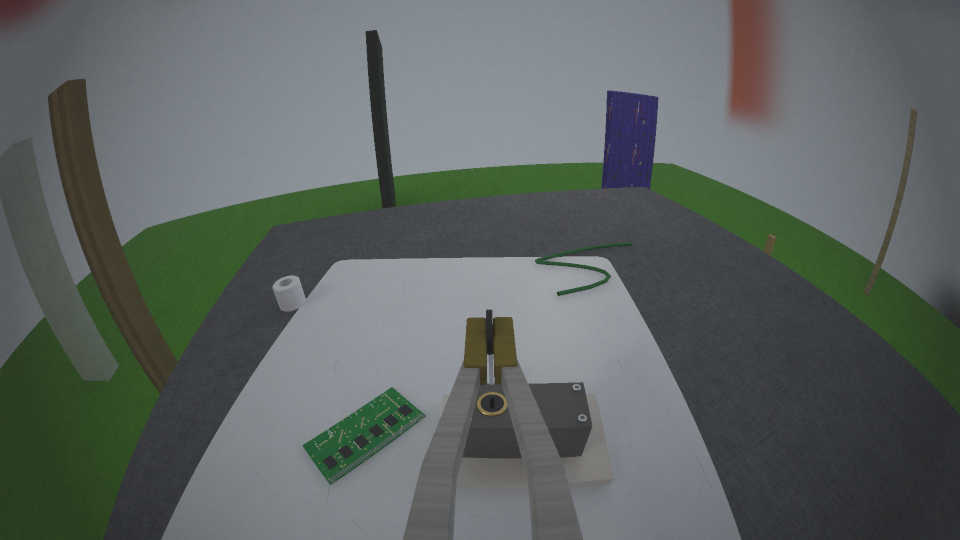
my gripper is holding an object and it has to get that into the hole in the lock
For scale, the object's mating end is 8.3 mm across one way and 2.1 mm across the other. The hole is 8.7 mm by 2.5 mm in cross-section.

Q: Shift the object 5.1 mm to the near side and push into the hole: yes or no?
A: No. That move goes the wrong way. Tilt the object's top 6° to the near side, pivoting on its lower end. Twist it 3° clockwise, as seen from its top. Shift the object 5.1 mm to the far side. Then push it straight in.
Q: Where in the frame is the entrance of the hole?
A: (492, 403)
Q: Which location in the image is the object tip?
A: (491, 383)
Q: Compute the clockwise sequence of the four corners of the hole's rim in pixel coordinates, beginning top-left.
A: (490, 397), (494, 397), (494, 408), (489, 408)
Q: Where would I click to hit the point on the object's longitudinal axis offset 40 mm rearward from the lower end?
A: (489, 321)
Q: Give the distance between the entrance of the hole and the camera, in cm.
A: 21.2 cm
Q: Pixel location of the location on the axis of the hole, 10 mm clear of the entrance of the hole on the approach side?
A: (492, 392)
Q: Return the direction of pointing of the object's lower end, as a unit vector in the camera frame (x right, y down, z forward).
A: [0.04, 0.92, 0.40]
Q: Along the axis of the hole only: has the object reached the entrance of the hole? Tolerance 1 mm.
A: no
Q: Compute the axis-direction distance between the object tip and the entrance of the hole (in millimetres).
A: 24.0 mm
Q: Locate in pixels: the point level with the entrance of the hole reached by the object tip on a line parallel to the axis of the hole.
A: (491, 409)
